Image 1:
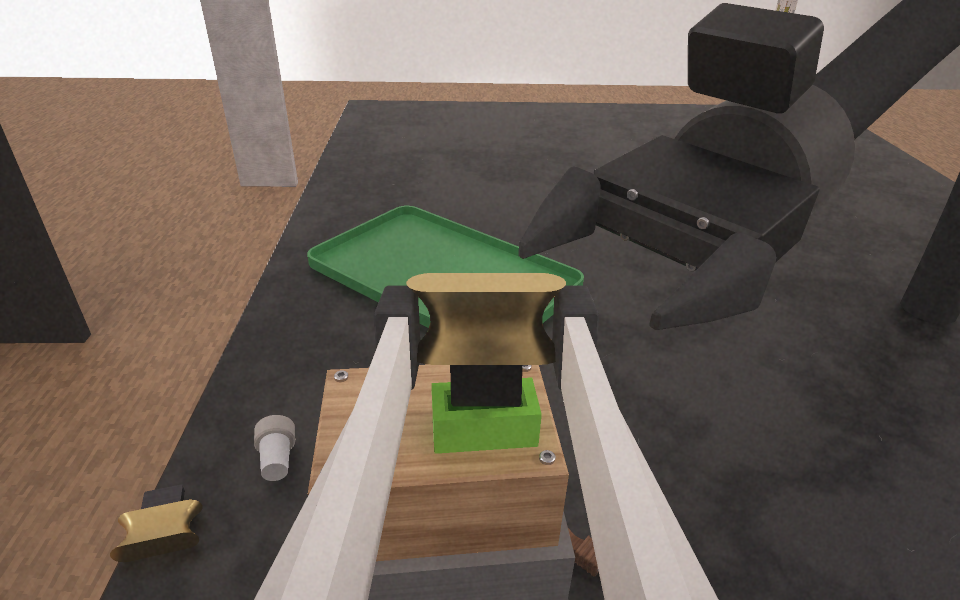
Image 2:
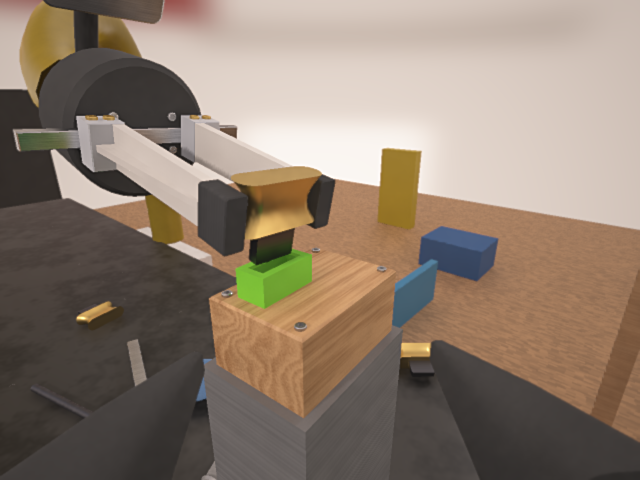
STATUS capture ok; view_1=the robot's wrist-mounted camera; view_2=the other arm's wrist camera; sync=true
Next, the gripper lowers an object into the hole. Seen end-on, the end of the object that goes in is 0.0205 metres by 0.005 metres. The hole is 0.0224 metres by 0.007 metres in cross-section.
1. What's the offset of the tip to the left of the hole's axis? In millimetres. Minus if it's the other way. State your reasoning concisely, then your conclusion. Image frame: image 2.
Tip at (270, 257), hole at (275, 261)
Gap along the axis ≈ 1.2 mm
Pushed straight in, it lands at (270, 259)
Its miss has a component of 4.7 px to the left
Scale that way ≈ 2.28 px/mm
Offset = 4.7 / 2.28 = 2.1 mm
Answer: 2.1
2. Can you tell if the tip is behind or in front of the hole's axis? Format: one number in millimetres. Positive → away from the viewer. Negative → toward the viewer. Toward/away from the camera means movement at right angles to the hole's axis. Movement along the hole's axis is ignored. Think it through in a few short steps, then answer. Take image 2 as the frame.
Image 2: tip at (270, 257), hole at (275, 261)
Image 1: tip at (486, 401), hole at (485, 398)
Let g be the gap along the axis, d the offset away from image 2's camera, and s the offset to the right in image 2
s ≈ -2.1 mm
In image 2 it looks 1.9 mm out along the axis: 0.92 g + 0.4 d = 1.9
In image 1 it looks -1.1 mm out along the axis: 0.73 g - 0.54 d + 0.42 s = -1.1
Solving: g = 1.2 mm, d = 2.0 mm
Answer: 2.0
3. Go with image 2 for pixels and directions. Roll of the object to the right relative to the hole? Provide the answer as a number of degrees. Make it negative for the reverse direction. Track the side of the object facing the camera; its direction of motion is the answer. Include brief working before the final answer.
Across its tip, its midline runs from (252, 263) to (286, 251)
Matched to the hole, that would run from (254, 264) to (285, 250)
So it's rolled about 6° to the left
Answer: -6
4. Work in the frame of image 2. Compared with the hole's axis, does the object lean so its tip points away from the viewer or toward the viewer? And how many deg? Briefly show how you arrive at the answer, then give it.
If it were straight, the object would be seen about 67° from end-on
It's seen about 60° from end-on
Its top leans 67 - 60 = 7° toward the viewer, so its tip points away from the viewer
Answer: away, 7°
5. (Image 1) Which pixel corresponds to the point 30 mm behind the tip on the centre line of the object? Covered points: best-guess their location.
(486, 309)
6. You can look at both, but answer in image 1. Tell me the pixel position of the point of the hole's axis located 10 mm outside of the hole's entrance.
(485, 373)
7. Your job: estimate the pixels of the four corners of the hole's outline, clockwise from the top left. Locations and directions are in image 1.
(447, 392), (520, 388), (523, 404), (448, 408)
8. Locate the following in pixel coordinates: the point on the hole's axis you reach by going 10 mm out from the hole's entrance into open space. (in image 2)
(274, 239)
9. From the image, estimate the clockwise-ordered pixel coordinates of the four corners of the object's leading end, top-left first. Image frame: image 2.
(249, 260), (283, 249), (290, 253), (256, 265)
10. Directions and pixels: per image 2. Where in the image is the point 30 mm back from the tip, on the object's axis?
(277, 193)
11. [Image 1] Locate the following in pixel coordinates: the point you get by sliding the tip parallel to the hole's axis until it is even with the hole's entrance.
(486, 405)
